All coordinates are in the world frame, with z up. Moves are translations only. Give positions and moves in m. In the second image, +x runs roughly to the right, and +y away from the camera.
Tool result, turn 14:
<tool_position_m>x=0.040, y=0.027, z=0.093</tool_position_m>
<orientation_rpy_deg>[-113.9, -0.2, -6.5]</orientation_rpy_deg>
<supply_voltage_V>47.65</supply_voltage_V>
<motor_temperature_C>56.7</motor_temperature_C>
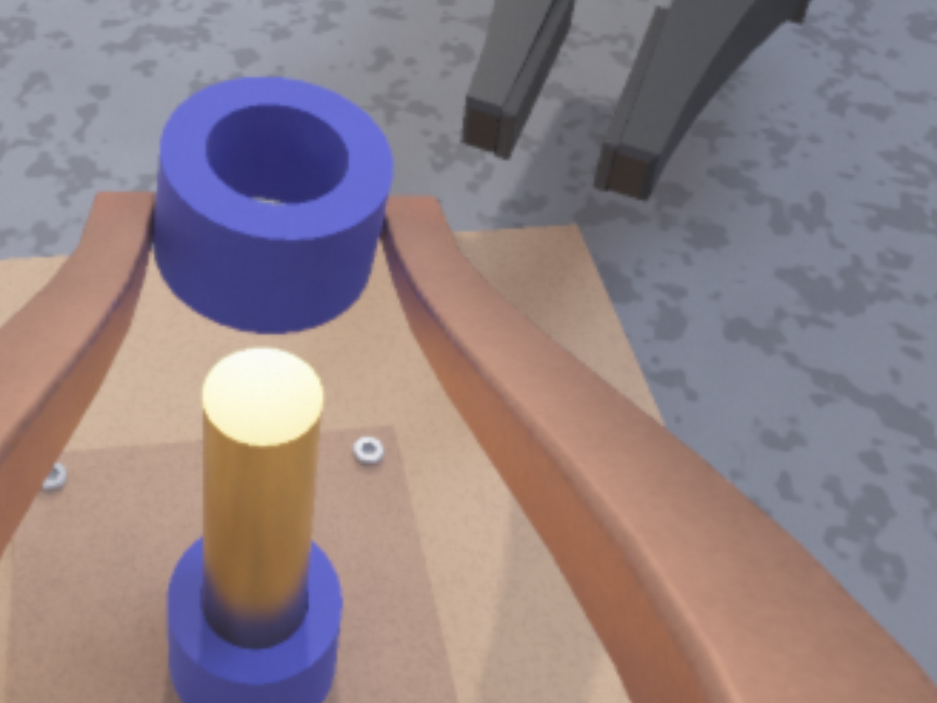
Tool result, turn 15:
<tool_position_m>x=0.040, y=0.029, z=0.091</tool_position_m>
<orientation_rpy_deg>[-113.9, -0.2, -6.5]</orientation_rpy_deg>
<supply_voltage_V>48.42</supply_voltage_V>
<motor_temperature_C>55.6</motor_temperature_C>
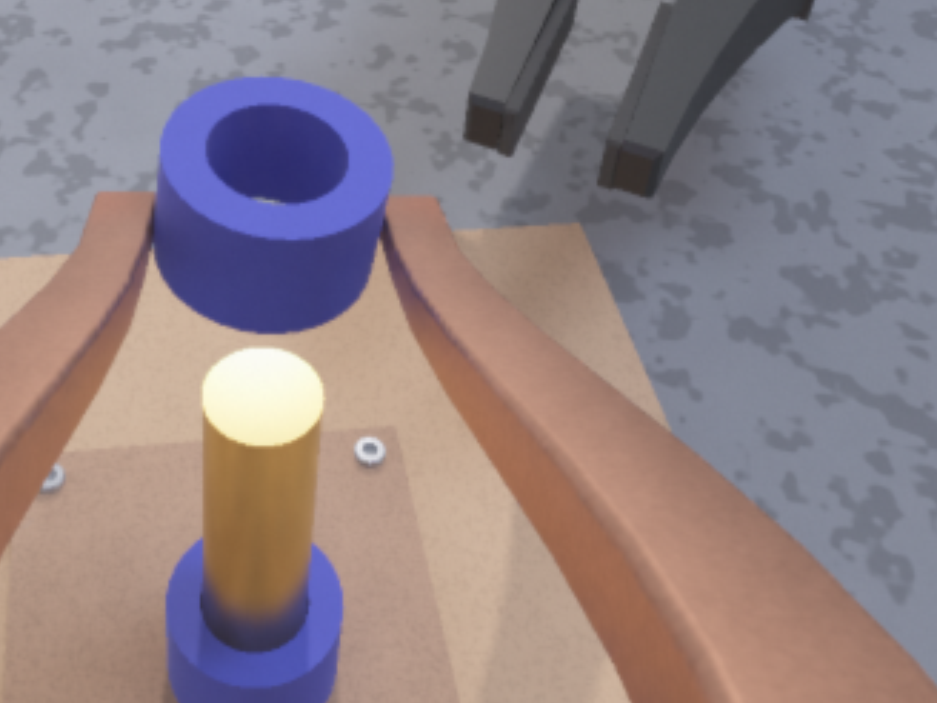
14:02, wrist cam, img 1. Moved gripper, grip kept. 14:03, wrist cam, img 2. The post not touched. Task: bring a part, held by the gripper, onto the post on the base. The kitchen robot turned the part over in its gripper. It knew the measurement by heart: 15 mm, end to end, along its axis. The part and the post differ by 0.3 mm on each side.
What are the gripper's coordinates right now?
x=0.040, y=0.029, z=0.091

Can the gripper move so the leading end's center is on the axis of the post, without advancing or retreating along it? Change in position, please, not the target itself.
x=0.000, y=-0.002, z=0.000

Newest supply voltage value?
48.42 V
